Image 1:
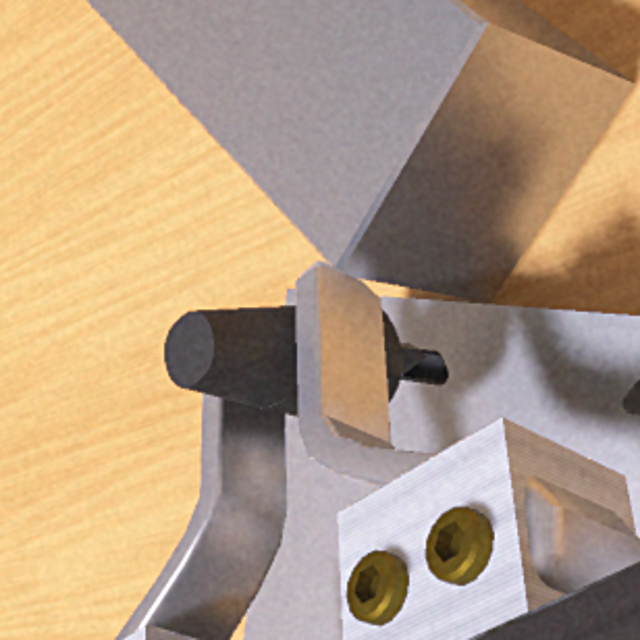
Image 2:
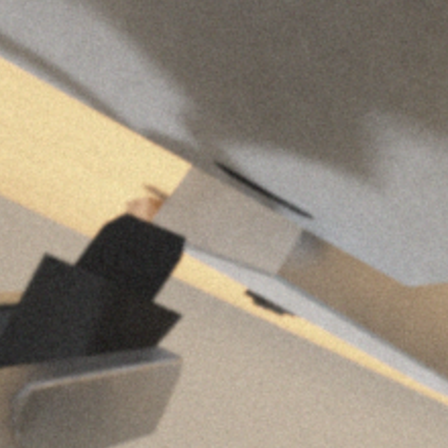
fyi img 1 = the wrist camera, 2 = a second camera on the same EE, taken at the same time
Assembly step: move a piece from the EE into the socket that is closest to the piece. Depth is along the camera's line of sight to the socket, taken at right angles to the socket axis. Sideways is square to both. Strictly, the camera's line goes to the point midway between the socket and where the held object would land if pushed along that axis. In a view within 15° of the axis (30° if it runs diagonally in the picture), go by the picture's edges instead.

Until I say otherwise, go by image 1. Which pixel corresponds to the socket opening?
(408, 364)
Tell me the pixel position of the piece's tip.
(400, 369)
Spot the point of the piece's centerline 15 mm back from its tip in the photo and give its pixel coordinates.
(294, 359)
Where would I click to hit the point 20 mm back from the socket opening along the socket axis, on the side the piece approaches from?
(277, 348)
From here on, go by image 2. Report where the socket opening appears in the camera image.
(265, 192)
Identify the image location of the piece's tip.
(158, 226)
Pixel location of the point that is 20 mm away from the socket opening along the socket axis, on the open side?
(156, 356)
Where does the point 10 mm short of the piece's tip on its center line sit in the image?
(96, 314)
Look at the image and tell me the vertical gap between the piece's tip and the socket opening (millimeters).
8.6 mm
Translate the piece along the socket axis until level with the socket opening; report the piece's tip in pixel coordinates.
(207, 158)
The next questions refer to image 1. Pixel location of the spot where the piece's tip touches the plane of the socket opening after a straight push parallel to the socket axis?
(453, 376)
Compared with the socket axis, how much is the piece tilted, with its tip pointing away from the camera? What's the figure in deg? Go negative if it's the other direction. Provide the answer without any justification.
0
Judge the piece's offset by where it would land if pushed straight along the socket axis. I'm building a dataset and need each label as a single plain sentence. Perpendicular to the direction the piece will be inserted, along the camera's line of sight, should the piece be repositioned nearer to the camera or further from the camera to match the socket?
It should be repositioned further from the camera.
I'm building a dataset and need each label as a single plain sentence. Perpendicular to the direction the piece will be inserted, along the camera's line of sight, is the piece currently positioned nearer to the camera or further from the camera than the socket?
It is positioned nearer to the camera.
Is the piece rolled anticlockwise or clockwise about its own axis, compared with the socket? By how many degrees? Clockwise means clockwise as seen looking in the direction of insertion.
anticlockwise, 36°
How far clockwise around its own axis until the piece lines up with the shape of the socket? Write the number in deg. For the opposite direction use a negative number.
36
